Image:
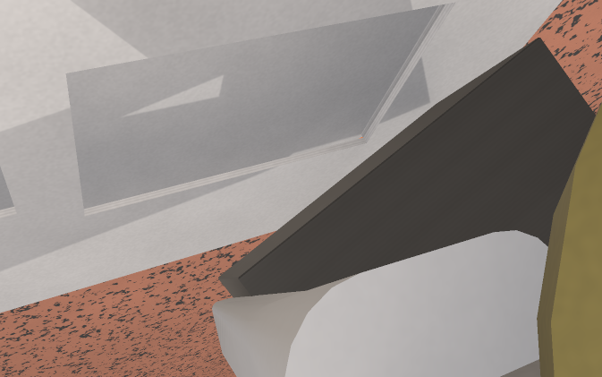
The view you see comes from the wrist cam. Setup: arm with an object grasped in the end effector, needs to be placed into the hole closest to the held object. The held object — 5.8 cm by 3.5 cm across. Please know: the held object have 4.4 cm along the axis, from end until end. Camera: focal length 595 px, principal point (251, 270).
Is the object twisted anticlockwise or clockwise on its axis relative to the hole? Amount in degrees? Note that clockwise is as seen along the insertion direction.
Anticlockwise, 14°
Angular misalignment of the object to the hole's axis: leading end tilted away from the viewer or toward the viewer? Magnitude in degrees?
Toward, 24°
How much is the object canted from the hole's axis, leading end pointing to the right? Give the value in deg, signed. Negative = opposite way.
-11
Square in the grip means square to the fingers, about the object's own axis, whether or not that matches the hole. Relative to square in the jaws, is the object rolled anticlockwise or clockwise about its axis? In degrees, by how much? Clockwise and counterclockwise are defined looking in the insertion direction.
Anticlockwise, 18°
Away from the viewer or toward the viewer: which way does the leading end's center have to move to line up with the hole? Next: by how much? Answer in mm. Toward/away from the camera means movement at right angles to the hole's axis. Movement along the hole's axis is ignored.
Toward, 7 mm
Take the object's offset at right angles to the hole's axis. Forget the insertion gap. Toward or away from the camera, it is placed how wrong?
Too far away from the camera
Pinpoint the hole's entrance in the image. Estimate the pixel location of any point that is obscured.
(256, 117)
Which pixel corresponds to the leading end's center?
(356, 173)
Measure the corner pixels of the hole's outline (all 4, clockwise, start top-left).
(65, 73), (455, 2), (366, 143), (84, 216)
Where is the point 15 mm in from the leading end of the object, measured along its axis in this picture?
(408, 241)
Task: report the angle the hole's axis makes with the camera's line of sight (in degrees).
60°
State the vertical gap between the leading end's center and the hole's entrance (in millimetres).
15 mm
